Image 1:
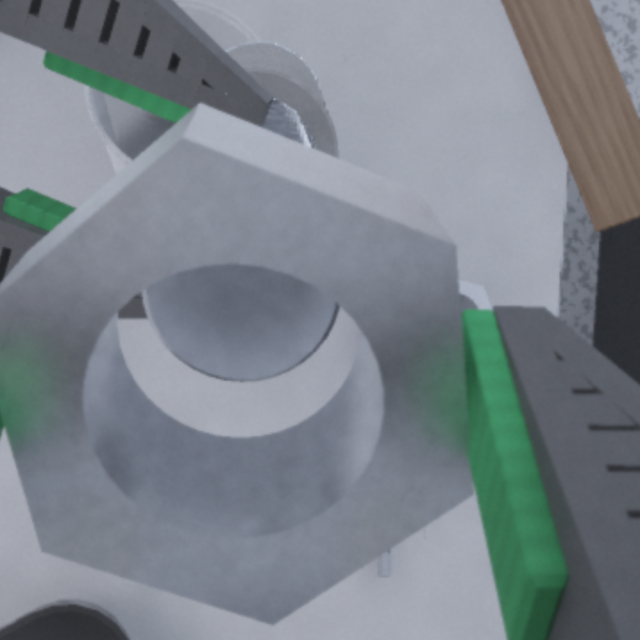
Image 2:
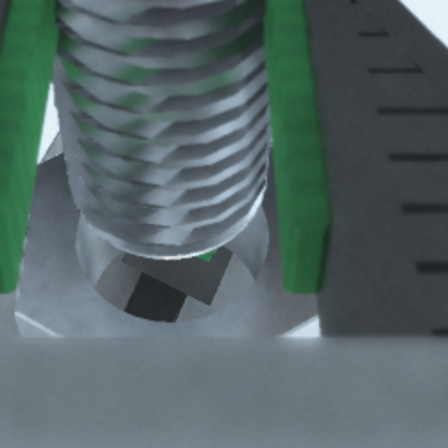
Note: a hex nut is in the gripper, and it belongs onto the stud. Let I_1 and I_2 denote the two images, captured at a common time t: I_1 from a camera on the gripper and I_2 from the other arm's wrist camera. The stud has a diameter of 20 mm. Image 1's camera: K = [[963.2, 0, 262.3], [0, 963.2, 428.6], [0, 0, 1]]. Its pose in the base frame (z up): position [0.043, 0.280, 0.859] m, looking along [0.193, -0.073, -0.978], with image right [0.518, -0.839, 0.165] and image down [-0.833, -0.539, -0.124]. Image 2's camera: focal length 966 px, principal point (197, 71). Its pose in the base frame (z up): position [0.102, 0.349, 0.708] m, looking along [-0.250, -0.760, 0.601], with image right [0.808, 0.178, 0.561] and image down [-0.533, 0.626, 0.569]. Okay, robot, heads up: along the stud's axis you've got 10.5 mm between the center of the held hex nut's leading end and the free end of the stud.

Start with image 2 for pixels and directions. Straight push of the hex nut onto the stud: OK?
Yes. It's lined up and straight, so guide it straight on.
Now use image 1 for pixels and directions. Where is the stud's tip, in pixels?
(241, 291)
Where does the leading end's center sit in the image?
(239, 327)
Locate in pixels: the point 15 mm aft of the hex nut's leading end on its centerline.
(234, 398)
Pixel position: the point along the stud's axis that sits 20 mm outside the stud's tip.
(234, 370)
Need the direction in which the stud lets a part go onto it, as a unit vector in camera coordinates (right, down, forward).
[0.01, -0.43, 0.90]
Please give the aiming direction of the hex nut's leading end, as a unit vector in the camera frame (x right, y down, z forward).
[0.00, -0.43, 0.90]
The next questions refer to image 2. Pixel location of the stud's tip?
(169, 177)
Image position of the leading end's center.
(172, 233)
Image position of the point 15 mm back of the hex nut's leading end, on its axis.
(175, 299)
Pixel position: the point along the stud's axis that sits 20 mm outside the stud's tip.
(172, 277)
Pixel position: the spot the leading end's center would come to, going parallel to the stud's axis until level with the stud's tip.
(170, 176)
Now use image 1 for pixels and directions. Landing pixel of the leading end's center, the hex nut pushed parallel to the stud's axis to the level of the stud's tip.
(242, 290)
